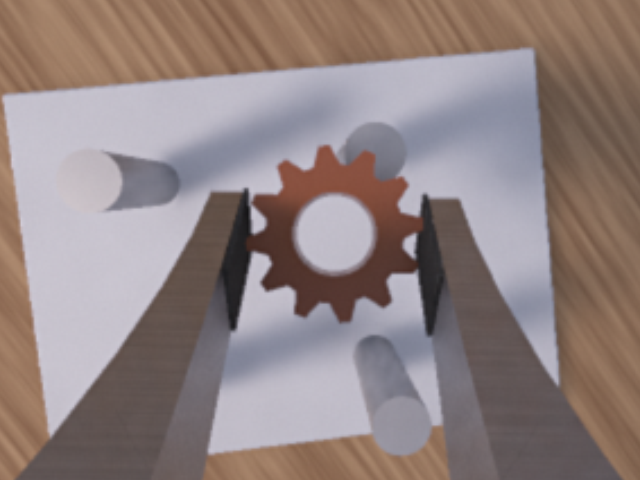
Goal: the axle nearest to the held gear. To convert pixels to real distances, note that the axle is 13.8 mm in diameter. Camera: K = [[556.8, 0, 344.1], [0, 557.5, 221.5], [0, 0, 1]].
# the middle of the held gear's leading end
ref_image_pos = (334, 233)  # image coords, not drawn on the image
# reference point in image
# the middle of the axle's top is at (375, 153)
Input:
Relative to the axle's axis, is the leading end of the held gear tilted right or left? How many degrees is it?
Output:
3° right
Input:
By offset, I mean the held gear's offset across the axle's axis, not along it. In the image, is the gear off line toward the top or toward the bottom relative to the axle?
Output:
Toward the bottom
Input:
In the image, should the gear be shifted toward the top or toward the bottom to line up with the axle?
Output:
Toward the top
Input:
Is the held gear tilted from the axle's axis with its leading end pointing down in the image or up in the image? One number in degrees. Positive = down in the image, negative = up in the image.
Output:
4
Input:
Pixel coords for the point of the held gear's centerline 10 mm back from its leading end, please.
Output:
(334, 233)
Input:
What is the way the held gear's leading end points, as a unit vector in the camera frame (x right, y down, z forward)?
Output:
[-0.02, 0.01, 1.00]
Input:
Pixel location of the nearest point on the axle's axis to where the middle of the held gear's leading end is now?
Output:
(377, 152)
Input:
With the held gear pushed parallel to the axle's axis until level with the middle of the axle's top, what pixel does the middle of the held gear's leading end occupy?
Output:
(334, 232)
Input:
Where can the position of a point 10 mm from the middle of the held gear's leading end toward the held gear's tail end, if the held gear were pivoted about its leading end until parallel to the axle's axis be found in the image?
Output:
(337, 237)
